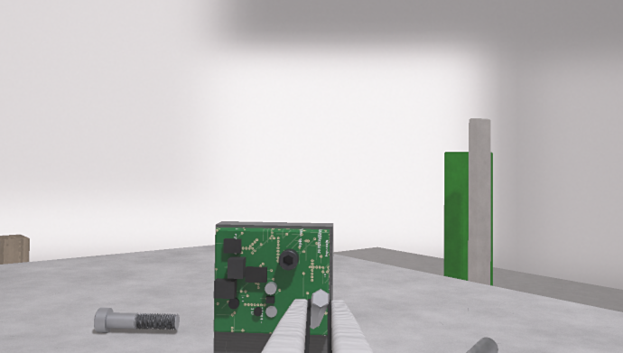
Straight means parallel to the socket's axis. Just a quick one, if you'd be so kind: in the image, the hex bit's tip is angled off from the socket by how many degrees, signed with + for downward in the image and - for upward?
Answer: +20°
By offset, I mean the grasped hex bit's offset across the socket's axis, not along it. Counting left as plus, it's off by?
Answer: -18.0 mm
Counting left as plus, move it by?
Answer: 18.0 mm
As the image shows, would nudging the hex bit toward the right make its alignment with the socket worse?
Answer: Yes
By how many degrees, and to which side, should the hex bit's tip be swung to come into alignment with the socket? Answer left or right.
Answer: 6 degrees, right
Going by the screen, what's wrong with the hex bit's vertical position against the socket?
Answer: It's low
